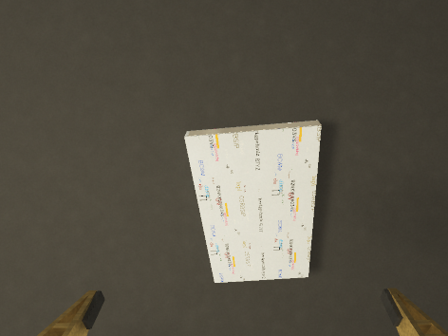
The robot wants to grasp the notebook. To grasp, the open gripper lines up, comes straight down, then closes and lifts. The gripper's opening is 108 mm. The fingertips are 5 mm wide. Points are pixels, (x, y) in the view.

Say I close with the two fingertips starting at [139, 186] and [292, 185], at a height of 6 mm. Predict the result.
A finger hits the notebook on the way in.
